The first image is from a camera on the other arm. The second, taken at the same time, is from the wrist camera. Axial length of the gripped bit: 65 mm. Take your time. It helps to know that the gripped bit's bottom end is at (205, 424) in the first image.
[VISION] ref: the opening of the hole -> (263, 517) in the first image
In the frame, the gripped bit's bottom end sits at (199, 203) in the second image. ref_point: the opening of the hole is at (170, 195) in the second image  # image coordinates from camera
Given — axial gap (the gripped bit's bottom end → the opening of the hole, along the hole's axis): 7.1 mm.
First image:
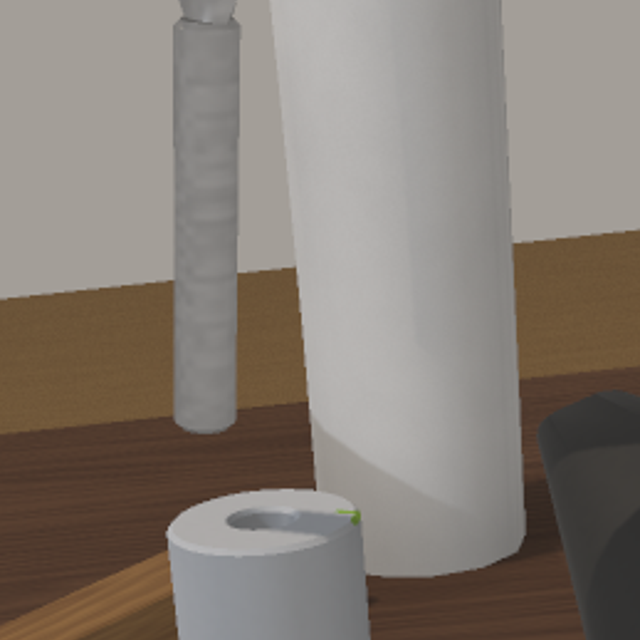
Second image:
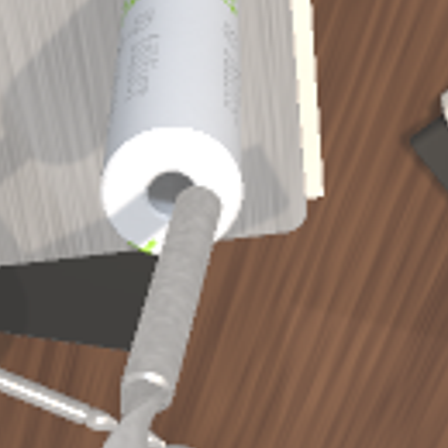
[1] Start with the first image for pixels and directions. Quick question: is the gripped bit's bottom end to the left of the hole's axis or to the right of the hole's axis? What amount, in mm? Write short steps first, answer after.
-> Leading end at (205, 424), hole at (263, 517)
Gap along the axis ≈ 7.1 mm
Pushed straight in, it lands at (214, 514)
Its miss has a component of 48.2 px to the left
Scale that way ≈ 13.23 px/mm
Offset = 48.2 / 13.23 = 3.6 mm
Answer: 3.6 mm left
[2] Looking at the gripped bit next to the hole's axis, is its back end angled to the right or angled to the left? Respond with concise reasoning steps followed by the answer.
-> Leading end at (205, 424)
20 mm back along its center line: (206, 157)
If it were straight, that would be at (176, 153)
The difference has a component of 29.0 px to the right
At about 14.17 px/mm, that's 29.0 / 14.17 = 2.0 mm
Its back end leans asin(2.0 / 20) = 6° that way, so its leading end points to the left
Answer: right
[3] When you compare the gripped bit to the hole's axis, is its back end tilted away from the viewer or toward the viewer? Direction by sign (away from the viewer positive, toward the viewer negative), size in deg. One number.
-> -7
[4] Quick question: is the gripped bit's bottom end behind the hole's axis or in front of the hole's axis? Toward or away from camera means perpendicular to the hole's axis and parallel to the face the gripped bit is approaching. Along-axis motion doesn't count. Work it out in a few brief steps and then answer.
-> The first image: leading end at (205, 424), hole at (263, 517)
The second image: leading end at (199, 203), hole at (170, 195)
Let g be the gap along the axis, d the offset away from the first image's camera, and s the offset to the right in the first image
s ≈ -3.6 mm
In the first image it looks 7.3 mm out along the axis: 0.95 g + 0.31 d = 7.3
In the second image it looks 2.8 mm across the axis (right is positive): 0.97 d - 0.22 s = 2.8
Solving: g = 7.0 mm, d = 2.1 mm
Answer: behind
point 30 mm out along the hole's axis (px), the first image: (224, 107)
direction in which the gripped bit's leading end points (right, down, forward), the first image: [0.00, 0.89, 0.45]
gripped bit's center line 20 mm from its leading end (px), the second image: (164, 328)
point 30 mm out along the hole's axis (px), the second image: (161, 364)
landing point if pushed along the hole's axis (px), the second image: (200, 169)
